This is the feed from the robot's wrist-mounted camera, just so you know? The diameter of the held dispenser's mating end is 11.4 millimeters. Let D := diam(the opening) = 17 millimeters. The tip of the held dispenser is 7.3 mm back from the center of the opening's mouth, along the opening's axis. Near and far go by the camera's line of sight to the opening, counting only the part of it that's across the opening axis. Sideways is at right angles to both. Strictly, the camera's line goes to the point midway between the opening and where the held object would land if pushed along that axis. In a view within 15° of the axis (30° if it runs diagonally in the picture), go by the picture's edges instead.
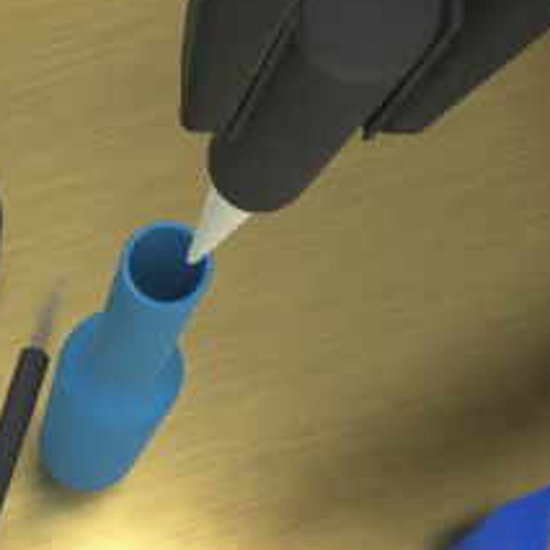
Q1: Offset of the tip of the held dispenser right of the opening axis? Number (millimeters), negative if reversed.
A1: 4.3
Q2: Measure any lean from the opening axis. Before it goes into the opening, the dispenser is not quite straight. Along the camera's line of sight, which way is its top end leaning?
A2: Toward the camera
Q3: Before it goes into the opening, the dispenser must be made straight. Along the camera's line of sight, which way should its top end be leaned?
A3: Away from the camera
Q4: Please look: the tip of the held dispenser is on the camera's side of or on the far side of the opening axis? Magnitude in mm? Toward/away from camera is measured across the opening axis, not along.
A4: 0.7 mm to the camera's side
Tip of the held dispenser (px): (192, 258)
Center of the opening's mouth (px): (167, 264)
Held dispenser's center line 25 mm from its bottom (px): (222, 213)
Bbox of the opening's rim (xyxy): [128, 226, 206, 302]
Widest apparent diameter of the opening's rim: 78 px
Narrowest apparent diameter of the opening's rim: 75 px
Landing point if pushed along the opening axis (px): (183, 275)
